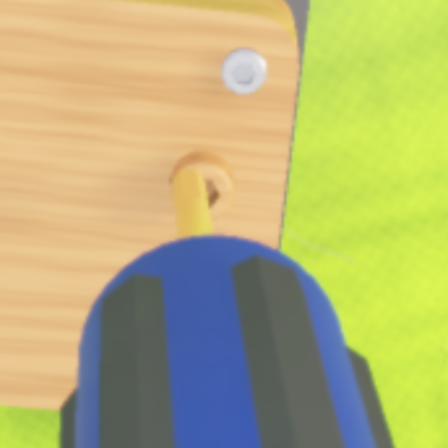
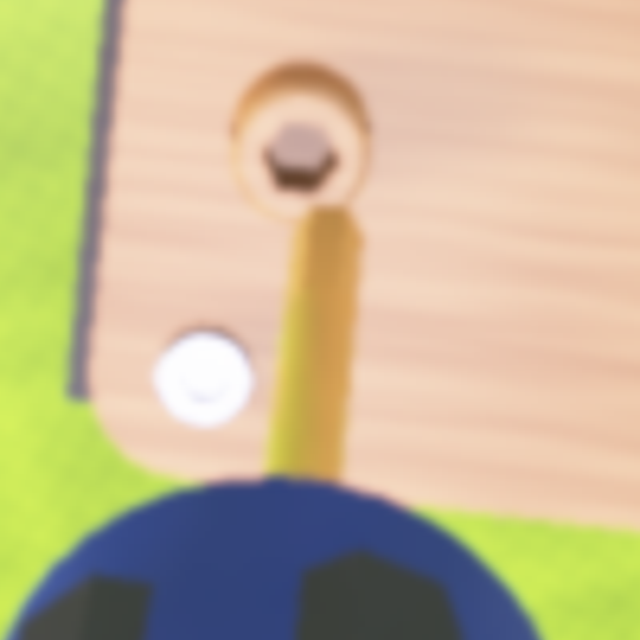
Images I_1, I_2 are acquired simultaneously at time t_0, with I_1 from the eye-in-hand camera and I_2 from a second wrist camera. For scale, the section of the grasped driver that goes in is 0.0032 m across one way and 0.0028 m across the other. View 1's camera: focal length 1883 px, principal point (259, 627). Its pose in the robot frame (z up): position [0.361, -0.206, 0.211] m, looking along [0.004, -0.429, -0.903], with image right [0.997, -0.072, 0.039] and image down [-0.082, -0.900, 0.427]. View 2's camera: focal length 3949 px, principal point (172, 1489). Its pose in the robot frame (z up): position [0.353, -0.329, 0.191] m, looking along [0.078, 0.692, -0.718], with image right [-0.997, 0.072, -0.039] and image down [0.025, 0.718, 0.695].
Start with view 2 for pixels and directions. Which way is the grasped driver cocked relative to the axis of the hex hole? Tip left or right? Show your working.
Tip at (328, 232)
30 mm back along its center line: (297, 526)
If it were straight, that would be at (334, 489)
The difference has a component of 37.4 px left
At about 25.48 px/mm, that's 37.4 / 25.48 = 1.5 mm
Its back end leans asin(1.5 / 30) = 3° that way, so its tip points right
Answer: right

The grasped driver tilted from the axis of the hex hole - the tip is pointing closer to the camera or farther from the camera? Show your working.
If it were straight, the grasped driver would be seen about 19° from end-on
It's seen about 22° from end-on
Its back end leans 22 - 19 = 3° farther from the camera, so its tip points closer to the camera
Answer: closer

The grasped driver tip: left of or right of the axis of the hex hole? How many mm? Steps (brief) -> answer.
Tip at (328, 232), hex hole at (300, 158)
Gap along the axis ≈ 3.0 mm
Pushed straight in, it lands at (328, 210)
Its miss has a component of 26.5 px right
Scale that way ≈ 21.9 px/mm
Offset = 26.5 / 21.9 = 1.2 mm
Answer: 1.2 mm right

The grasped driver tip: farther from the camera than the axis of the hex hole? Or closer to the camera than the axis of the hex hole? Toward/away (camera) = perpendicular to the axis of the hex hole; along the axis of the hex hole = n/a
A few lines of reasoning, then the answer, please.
View 2: tip at (328, 232), hex hole at (300, 158)
View 1: tip at (188, 181), hex hole at (202, 194)
Let g be the gap along the axis, d the offset away from view 2's camera, and s the offset to the right in view 2
s ≈ 1.2 mm
In view 2 it looks 3.2 mm out along the axis: 0.3 g + 0.95 d - 0.01 s = 3.2
In view 1 it looks -1.2 mm out along the axis: 0.35 g - 0.94 d + 0.05 s = -1.2
Solving: g = 3.0 mm, d = 2.4 mm
Answer: farther

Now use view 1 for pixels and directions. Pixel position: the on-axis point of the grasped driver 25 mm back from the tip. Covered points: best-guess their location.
(199, 266)

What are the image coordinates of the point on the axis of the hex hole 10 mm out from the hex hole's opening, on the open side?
(201, 231)

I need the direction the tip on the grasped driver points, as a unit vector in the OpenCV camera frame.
[-0.07, -0.50, 0.86]

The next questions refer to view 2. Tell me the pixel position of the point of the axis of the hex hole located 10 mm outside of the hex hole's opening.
(301, 231)

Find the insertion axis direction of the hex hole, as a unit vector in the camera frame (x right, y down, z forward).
[0.02, -0.59, 0.81]

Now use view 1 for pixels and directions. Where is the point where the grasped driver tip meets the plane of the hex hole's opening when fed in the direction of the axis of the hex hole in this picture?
(188, 171)

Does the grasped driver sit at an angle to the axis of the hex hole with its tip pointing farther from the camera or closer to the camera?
farther

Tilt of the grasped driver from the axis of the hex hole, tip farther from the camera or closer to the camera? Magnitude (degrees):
3 degrees farther
